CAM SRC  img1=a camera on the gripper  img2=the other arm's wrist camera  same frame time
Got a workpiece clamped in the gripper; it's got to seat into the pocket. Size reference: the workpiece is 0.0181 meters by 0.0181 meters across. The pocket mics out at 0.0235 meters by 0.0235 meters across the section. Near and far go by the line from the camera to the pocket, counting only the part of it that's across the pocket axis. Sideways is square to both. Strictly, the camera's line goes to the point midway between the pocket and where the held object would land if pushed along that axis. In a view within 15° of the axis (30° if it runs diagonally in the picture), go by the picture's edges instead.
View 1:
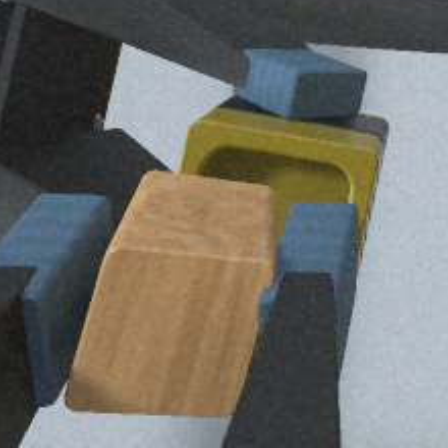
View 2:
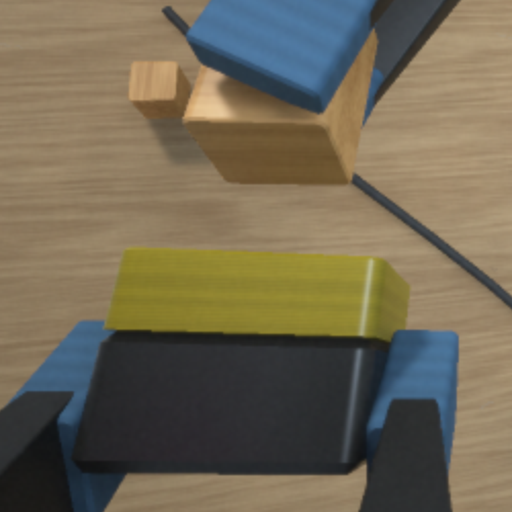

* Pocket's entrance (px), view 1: (266, 228)
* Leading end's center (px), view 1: (195, 239)
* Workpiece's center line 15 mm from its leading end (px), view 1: (184, 288)
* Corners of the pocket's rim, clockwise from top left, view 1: (207, 143), (354, 168), (323, 311), (175, 289)
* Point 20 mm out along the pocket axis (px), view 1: (230, 283)
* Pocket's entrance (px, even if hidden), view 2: (286, 268)
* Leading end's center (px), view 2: (272, 155)
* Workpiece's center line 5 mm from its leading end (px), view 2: (280, 124)
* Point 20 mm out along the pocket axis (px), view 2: (310, 130)
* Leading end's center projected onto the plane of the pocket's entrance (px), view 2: (252, 260)
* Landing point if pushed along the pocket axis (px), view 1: (225, 206)

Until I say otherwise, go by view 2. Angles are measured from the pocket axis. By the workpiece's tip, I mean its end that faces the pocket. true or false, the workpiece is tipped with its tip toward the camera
true

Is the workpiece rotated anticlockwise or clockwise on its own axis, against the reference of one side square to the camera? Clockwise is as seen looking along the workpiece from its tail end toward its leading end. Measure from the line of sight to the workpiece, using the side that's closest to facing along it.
Clockwise

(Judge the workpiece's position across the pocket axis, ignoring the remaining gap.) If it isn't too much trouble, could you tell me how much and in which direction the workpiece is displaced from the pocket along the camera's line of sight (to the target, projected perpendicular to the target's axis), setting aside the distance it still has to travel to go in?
6.1 mm toward the camera

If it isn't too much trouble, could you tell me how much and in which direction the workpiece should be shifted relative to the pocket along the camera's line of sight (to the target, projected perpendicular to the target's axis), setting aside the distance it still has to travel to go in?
6.1 mm away from the camera

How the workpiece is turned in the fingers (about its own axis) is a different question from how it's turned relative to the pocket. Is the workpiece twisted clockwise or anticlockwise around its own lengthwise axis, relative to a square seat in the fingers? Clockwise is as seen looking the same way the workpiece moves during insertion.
Clockwise

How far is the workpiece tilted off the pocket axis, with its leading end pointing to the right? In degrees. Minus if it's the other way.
-3

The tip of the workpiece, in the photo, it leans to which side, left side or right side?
left

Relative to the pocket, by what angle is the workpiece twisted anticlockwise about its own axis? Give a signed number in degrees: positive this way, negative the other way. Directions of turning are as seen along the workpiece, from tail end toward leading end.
-3

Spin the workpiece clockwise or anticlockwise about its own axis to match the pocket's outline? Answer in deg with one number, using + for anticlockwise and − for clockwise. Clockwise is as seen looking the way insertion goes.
3
